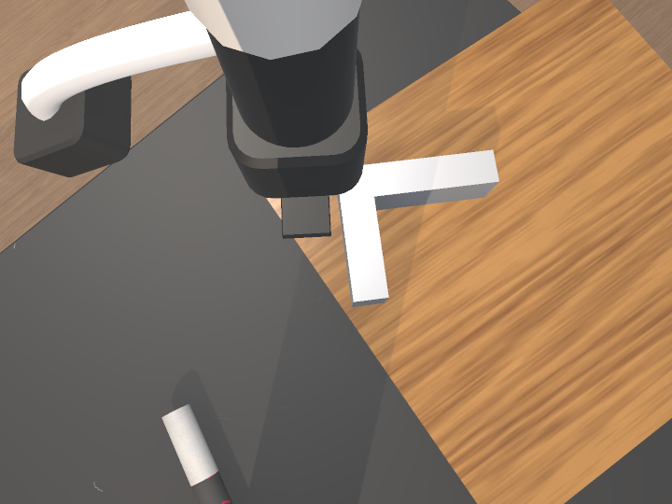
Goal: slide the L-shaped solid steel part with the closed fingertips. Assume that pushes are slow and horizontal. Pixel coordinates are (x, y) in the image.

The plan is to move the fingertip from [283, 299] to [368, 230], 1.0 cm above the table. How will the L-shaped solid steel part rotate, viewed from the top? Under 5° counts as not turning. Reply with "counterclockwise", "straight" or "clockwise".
straight

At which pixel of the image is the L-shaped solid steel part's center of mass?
[394, 210]

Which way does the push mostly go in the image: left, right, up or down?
right
